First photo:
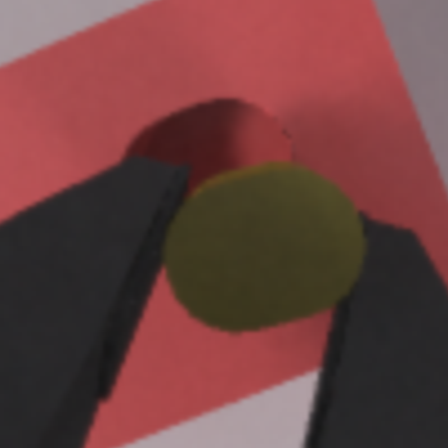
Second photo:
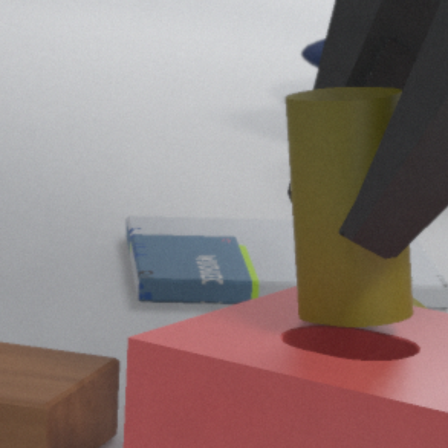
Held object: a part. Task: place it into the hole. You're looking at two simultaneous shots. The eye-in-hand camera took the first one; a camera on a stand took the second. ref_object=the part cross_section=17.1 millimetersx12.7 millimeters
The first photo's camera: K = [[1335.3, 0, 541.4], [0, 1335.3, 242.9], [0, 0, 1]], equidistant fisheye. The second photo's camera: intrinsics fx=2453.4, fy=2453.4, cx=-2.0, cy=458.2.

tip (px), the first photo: (259, 225)
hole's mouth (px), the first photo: (206, 176)
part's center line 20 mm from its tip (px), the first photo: (262, 240)
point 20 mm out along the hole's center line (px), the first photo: (179, 200)
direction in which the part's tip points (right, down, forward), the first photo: [-0.22, -0.08, 0.97]
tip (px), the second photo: (355, 315)
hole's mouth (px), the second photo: (349, 342)
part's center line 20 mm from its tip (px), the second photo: (347, 174)
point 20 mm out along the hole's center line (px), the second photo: (359, 200)
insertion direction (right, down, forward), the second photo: [-0.02, 0.95, 0.31]
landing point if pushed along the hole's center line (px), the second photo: (354, 328)
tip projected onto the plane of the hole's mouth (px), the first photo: (261, 222)

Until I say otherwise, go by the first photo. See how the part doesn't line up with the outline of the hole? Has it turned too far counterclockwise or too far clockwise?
clockwise

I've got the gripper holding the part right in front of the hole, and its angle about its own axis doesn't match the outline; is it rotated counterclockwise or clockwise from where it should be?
It's rotated 8° clockwise from where it should be.

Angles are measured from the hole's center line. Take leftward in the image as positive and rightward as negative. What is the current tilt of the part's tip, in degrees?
6°

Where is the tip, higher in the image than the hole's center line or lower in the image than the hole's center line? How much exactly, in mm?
lower, 5 mm

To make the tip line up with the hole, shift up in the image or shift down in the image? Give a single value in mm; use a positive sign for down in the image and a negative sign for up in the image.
-5

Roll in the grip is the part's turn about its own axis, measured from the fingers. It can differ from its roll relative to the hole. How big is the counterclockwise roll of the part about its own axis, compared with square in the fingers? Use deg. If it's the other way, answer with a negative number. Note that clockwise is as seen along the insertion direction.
+29

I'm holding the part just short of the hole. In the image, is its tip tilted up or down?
Down

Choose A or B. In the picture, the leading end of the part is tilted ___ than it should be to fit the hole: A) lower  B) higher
A

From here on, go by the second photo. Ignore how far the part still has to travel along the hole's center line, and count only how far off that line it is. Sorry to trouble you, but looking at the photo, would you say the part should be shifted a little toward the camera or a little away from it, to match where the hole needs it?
toward

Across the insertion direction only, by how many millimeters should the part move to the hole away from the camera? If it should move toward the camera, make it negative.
-8 mm
